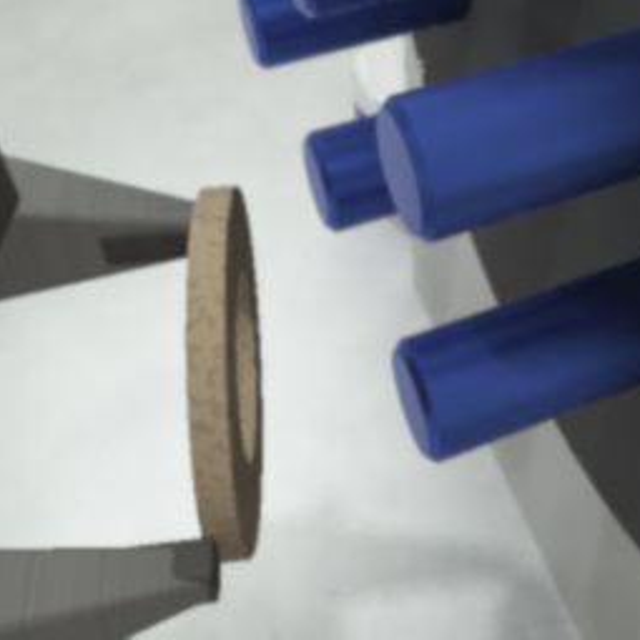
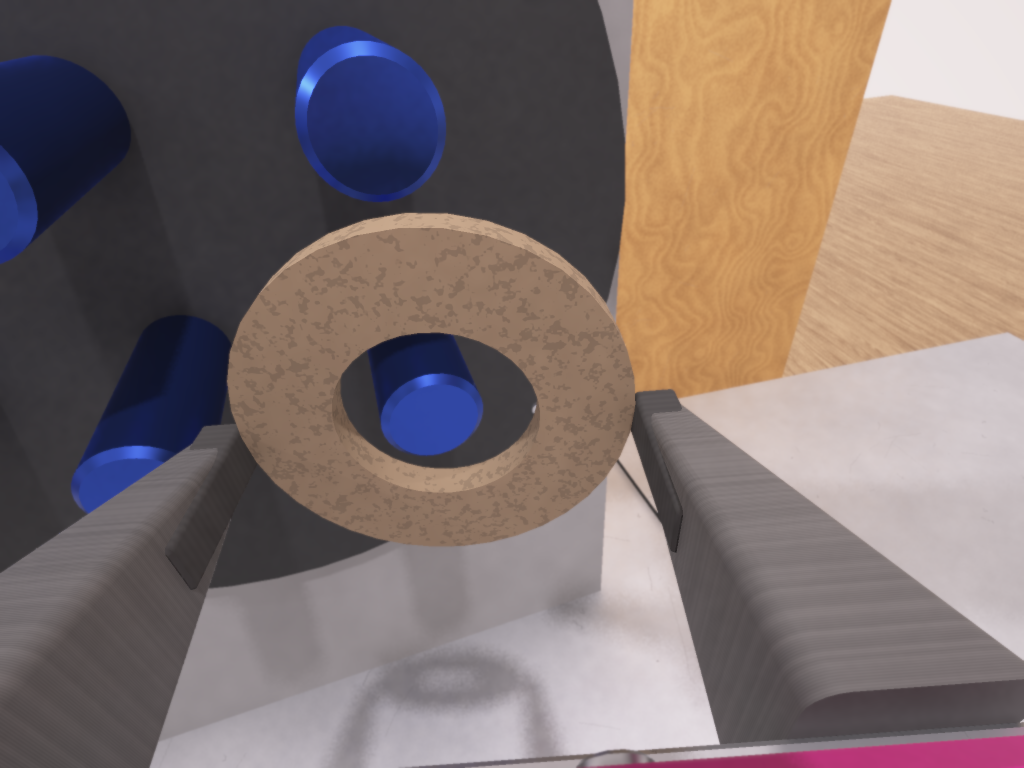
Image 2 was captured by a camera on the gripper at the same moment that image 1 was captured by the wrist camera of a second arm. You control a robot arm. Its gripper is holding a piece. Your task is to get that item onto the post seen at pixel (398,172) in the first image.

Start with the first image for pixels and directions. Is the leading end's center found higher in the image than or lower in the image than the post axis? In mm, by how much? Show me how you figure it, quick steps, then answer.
Leading end at (246,364), post at (398,172)
Gap along the axis ≈ 29.2 mm
Pushed straight on, it lands at (404,311)
Its miss has a component of 134.5 px toward the bottom of the picture
Scale that way ≈ 5.85 px/mm
Offset = 134.5 / 5.85 = 23.0 mm
=> lower, 23.0 mm

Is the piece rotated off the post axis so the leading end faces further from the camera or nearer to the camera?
nearer

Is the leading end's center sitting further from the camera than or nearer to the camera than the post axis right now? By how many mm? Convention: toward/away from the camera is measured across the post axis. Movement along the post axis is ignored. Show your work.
Leading end at (246,364), post at (398,172)
Gap along the axis ≈ 29.2 mm
Pushed straight on, it lands at (404,311)
Its miss has a component of 32.8 px further from the camera
Scale that way ≈ 1.17 px/mm
Offset = 32.8 / 1.17 = 28.0 mm
=> further, 28.0 mm

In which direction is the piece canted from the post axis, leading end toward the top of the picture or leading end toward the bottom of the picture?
down
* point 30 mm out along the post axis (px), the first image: (214,225)
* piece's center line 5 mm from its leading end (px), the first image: (217,367)
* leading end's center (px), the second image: (440,398)
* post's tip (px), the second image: (375,129)
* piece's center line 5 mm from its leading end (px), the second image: (437,417)
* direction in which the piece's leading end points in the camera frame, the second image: [-0.04, -0.59, 0.81]
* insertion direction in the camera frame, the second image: [-0.30, -0.56, 0.77]
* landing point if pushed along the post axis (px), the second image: (412,318)
